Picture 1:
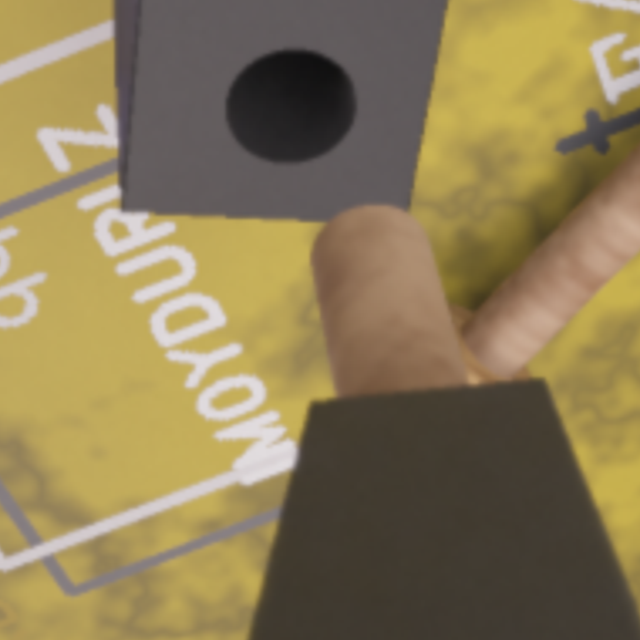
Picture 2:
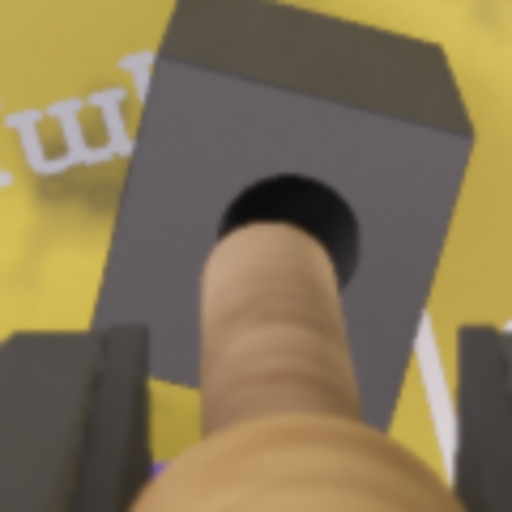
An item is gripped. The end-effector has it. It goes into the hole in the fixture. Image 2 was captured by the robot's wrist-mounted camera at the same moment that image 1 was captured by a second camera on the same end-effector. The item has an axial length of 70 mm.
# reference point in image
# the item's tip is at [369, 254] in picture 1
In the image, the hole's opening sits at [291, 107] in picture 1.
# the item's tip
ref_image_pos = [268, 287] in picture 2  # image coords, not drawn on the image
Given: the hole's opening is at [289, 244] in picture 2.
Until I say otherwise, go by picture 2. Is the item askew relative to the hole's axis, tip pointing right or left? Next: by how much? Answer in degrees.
2 degrees left
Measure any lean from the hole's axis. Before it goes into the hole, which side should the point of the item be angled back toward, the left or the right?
It should be angled back toward the right.
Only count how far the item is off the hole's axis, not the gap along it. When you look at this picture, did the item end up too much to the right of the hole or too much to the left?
left
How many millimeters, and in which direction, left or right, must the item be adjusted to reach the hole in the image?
1.3 mm, right
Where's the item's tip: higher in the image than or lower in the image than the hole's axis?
Higher
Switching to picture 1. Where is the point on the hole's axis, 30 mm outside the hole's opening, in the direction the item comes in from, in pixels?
[330, 296]
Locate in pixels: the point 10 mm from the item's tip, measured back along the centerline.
[388, 334]
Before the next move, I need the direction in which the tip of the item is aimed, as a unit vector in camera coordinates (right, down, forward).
[-0.16, -0.57, 0.80]
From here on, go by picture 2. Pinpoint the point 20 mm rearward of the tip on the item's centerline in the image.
[276, 370]
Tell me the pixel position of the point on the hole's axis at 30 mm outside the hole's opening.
[286, 347]
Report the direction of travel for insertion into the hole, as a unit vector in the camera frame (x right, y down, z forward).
[0.00, -0.31, 0.95]
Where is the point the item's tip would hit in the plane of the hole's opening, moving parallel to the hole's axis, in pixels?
[273, 201]
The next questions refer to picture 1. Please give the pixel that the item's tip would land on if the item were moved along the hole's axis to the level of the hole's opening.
[329, 88]
